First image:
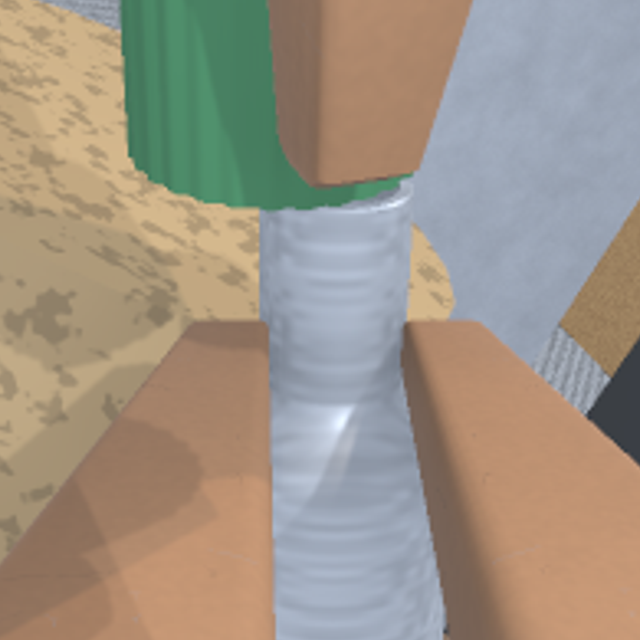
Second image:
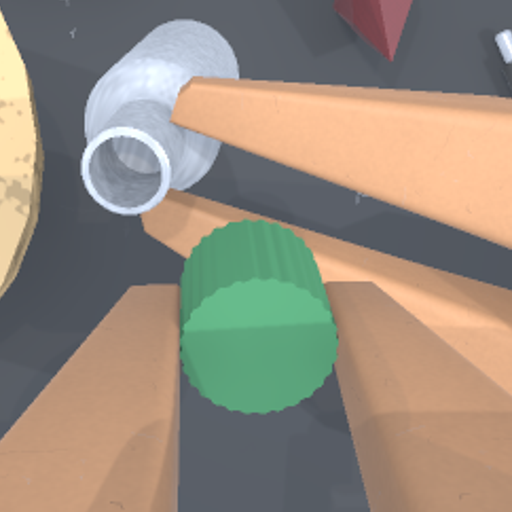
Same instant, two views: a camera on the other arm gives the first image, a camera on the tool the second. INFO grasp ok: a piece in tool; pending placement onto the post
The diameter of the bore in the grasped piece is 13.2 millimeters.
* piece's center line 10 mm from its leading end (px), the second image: (255, 320)
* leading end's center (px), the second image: (250, 283)
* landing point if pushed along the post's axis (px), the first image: (274, 284)
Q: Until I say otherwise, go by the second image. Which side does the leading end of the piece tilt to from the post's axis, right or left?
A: left
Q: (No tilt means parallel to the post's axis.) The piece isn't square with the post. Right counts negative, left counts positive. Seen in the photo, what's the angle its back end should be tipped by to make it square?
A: 7°
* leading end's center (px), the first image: (275, 145)
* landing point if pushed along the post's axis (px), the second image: (253, 255)
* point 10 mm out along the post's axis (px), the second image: (110, 196)
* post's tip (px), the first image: (337, 184)
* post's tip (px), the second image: (125, 172)
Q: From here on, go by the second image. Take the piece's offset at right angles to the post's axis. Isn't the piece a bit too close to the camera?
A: No
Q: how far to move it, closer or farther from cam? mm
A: closer, 5.5 mm
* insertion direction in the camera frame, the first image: [-0.01, 0.90, 0.43]
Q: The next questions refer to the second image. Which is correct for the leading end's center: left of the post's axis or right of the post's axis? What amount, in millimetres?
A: 20.7 mm right
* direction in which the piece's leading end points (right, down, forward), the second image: [-0.04, -0.50, 0.87]
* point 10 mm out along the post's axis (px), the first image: (340, 61)
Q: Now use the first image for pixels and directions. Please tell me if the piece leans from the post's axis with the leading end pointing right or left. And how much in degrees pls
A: 1 degree left
